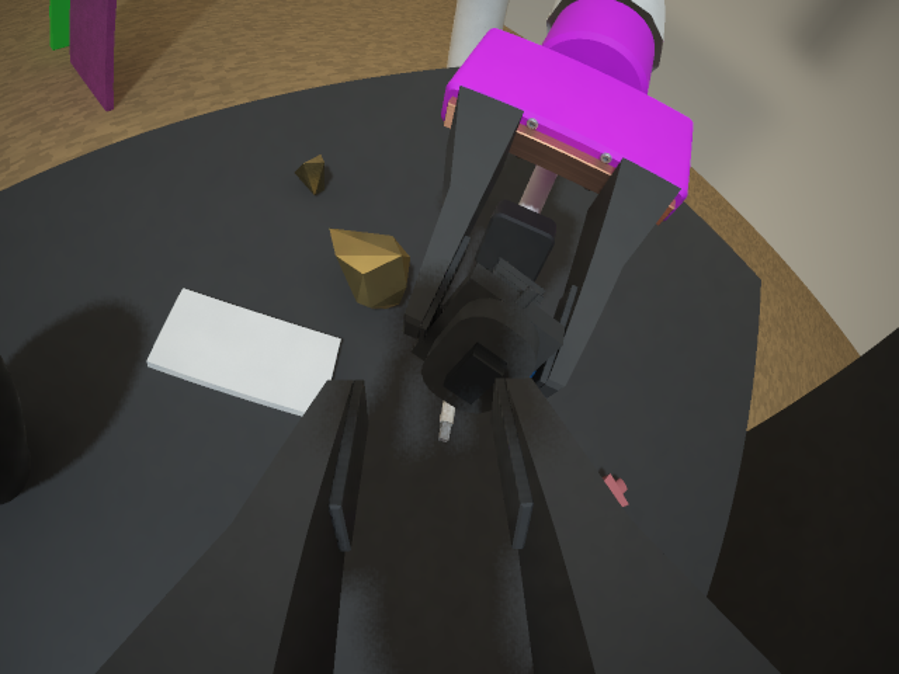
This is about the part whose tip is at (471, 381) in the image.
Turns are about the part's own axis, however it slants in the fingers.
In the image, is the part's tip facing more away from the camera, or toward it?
Toward

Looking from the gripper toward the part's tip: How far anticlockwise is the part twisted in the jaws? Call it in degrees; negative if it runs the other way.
13

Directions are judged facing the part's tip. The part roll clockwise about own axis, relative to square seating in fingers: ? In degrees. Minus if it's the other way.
13
